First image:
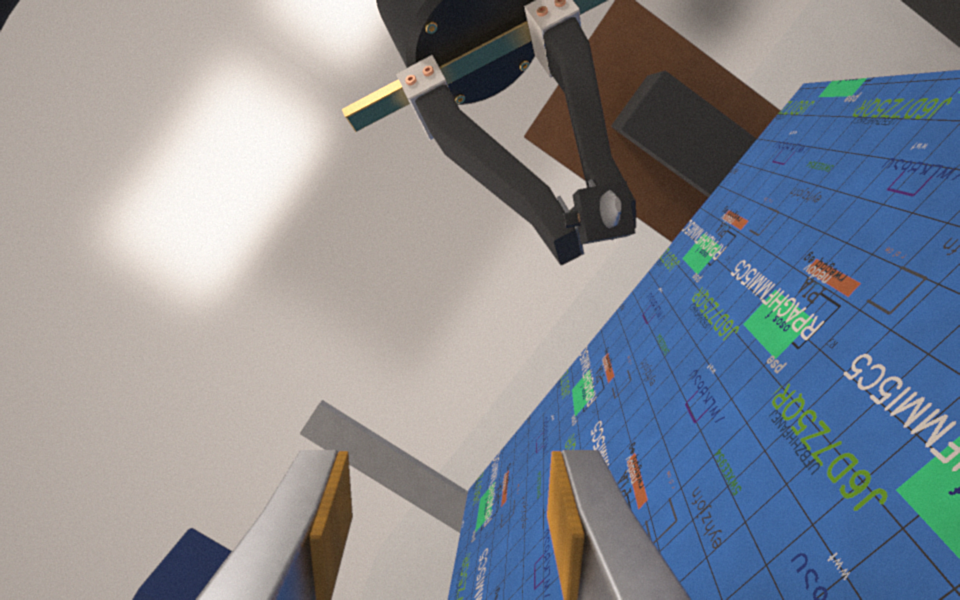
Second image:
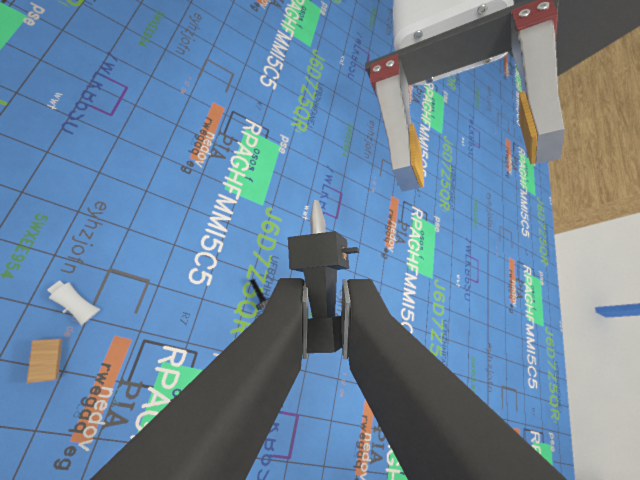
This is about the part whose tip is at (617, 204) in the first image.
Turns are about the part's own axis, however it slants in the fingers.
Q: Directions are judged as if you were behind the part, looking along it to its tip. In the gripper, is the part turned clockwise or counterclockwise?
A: Counterclockwise
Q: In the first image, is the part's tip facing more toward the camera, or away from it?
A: Toward
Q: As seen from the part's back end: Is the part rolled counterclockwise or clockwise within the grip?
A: Counterclockwise
